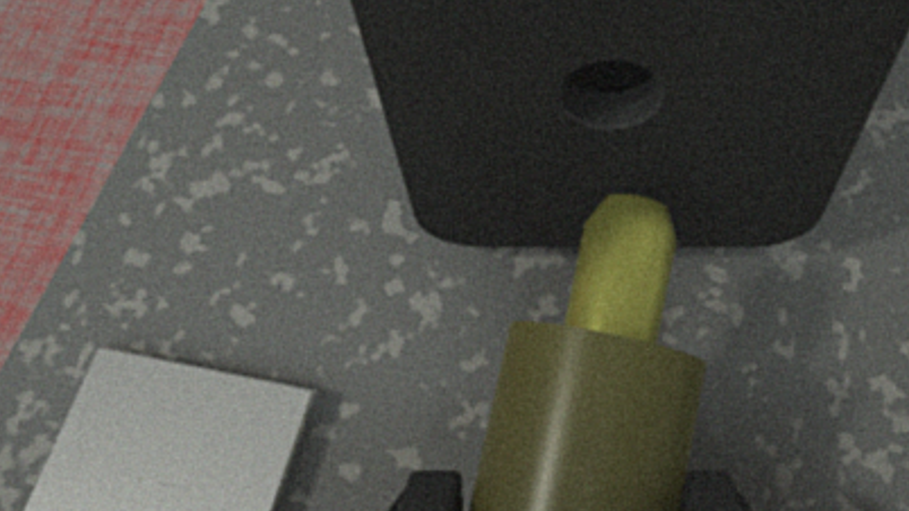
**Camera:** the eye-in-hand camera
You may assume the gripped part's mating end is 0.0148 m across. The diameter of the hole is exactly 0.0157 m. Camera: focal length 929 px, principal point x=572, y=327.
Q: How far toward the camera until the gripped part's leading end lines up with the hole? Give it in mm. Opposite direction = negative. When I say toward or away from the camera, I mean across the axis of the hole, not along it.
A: 9.9
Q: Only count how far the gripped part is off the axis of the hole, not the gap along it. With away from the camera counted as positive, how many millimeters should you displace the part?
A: -9.9 mm
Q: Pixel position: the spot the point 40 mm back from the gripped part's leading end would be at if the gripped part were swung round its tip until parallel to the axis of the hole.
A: x=644, y=446
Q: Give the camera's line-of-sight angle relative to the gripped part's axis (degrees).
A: 75.0°
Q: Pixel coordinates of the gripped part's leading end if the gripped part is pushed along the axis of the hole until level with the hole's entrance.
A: x=634, y=134
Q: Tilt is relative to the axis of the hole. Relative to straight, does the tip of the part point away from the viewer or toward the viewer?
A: toward
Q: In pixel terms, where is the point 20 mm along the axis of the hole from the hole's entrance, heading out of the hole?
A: x=612, y=206
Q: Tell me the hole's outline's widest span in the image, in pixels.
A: 100 px
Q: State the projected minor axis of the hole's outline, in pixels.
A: 64 px
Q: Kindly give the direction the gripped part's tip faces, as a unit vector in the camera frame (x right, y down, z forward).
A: [0.21, -0.97, 0.12]
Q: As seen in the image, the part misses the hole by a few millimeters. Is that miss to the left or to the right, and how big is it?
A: To the right, 3.7 mm
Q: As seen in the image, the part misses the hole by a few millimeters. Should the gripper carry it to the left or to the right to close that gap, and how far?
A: To the left, 3.7 mm
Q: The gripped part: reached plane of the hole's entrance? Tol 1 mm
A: No
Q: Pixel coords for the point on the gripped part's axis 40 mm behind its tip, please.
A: x=585, y=452
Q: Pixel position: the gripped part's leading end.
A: x=636, y=204
